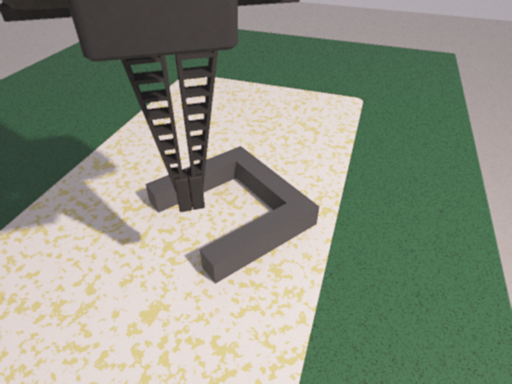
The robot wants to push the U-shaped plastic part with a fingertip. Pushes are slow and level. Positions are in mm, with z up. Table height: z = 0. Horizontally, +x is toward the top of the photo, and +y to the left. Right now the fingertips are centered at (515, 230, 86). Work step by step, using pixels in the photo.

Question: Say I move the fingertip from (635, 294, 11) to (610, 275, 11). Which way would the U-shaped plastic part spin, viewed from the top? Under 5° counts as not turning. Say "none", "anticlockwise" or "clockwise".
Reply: Center of mass: (240, 198)
Path: (151, 179) to (165, 196)
Looking along the push, its line passes 55 mm right of the center of mass.
Pushing on the right turns it counterclockwise.
Answer: anticlockwise
